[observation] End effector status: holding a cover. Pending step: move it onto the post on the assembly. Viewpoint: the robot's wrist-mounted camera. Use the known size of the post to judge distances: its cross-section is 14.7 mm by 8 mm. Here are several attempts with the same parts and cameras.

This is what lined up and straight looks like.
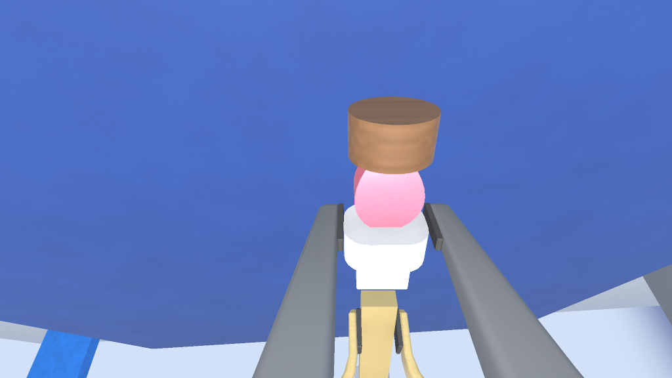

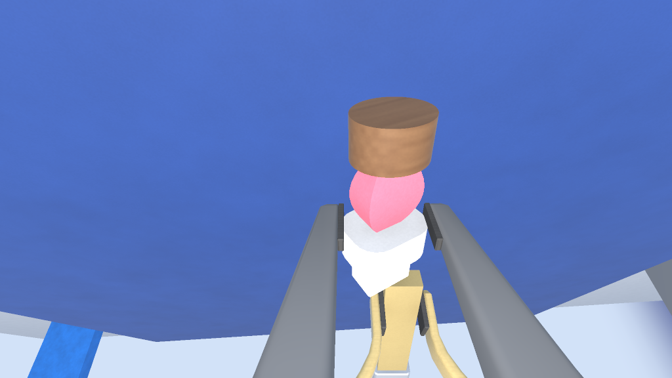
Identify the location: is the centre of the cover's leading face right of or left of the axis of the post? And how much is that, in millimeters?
Left, 9.0 mm

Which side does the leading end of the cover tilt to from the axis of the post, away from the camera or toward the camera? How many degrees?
Away, 1°

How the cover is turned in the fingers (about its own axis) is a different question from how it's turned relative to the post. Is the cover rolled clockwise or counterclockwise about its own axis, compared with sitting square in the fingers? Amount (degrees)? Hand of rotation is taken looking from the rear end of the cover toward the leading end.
Counterclockwise, 32°

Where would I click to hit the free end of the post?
(403, 278)

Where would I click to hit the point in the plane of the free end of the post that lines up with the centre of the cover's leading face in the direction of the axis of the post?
(379, 278)

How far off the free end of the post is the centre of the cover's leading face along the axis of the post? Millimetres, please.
2.1 mm

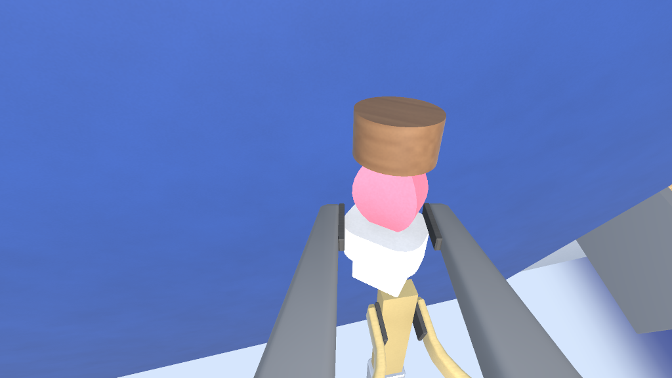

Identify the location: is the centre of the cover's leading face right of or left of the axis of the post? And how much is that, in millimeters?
Left, 7.6 mm

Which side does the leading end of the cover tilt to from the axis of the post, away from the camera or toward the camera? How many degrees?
Toward, 1°

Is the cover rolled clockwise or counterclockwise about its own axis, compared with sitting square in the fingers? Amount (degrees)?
Clockwise, 30°

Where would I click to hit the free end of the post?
(398, 289)

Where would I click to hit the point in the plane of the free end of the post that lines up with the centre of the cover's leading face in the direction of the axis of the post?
(378, 291)

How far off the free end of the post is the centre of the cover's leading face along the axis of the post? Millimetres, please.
9.7 mm

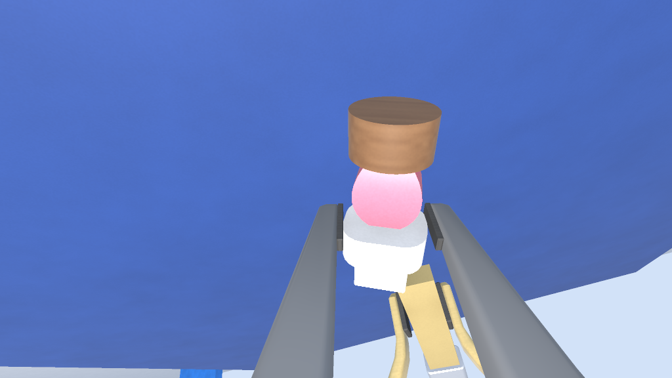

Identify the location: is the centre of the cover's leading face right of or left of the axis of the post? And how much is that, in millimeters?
Left, 11.8 mm

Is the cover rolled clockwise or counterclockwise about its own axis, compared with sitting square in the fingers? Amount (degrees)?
Clockwise, 11°

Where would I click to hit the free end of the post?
(412, 276)

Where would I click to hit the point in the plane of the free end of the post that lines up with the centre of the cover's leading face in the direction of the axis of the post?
(383, 283)

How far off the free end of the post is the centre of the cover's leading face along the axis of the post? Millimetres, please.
4.3 mm

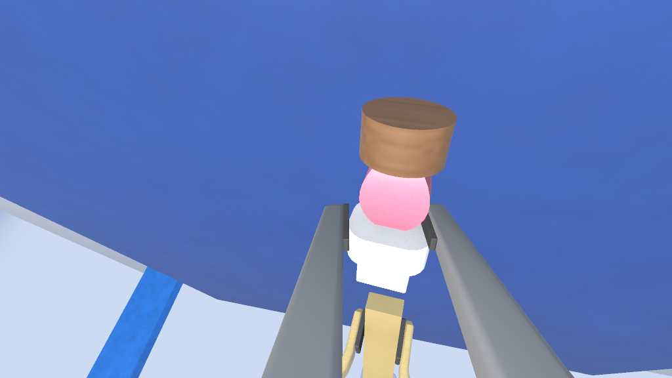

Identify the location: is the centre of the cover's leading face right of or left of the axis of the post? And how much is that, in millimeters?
Left, 1.8 mm

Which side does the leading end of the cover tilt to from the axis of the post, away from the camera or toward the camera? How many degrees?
0°

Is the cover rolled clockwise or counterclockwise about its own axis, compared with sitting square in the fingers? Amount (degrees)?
Clockwise, 16°

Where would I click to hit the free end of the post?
(385, 304)

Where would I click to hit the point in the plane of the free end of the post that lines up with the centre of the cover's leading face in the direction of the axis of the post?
(381, 294)

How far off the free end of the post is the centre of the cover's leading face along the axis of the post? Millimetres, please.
12.4 mm

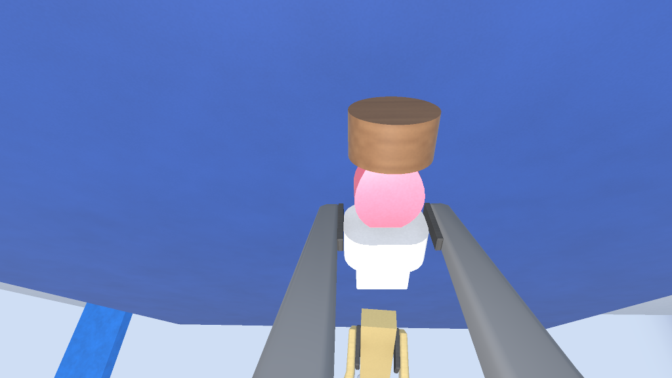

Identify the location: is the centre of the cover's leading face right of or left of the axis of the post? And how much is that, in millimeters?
Left, 0.5 mm

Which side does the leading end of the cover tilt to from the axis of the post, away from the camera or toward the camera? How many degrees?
Toward, 2°

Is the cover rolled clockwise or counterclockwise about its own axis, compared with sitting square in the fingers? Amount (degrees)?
0°

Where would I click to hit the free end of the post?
(378, 318)

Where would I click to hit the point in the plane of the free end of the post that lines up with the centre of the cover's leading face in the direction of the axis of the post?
(378, 307)

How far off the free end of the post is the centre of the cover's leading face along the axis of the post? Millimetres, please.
20.8 mm

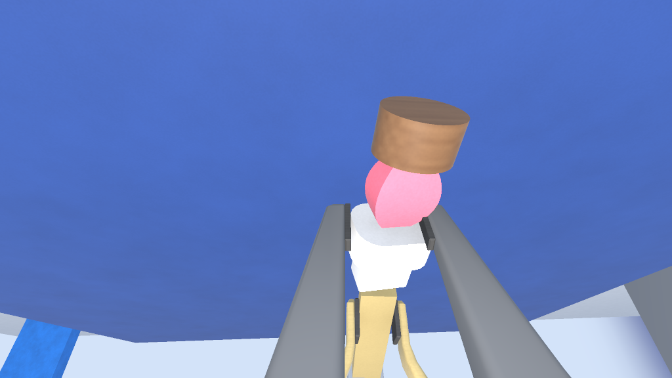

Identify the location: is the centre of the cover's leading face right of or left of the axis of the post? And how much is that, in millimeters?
Left, 0.8 mm

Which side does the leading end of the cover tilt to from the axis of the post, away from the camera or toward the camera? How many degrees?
Toward, 2°

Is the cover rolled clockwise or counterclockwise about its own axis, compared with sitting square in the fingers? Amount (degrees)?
Counterclockwise, 14°

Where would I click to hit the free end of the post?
(378, 288)

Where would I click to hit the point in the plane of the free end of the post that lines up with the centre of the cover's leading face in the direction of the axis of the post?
(375, 292)

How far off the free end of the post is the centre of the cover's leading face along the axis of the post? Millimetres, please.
9.7 mm

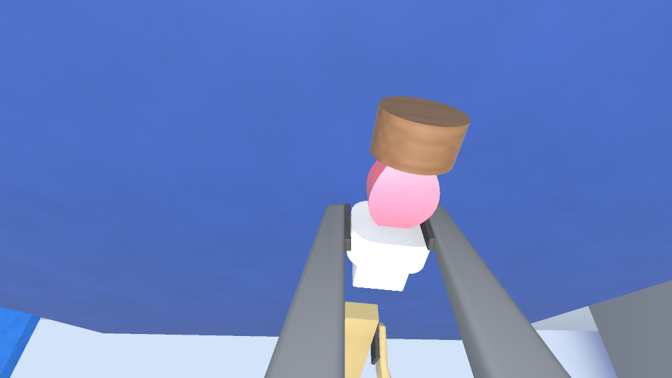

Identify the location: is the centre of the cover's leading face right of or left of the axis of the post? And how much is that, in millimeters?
Right, 2.0 mm

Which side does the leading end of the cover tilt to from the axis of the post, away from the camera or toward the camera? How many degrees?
0°

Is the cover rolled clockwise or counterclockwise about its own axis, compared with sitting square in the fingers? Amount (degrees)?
0°

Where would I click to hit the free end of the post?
(361, 310)

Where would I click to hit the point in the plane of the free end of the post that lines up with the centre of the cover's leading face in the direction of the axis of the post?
(365, 314)

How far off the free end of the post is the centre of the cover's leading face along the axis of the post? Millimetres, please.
24.8 mm
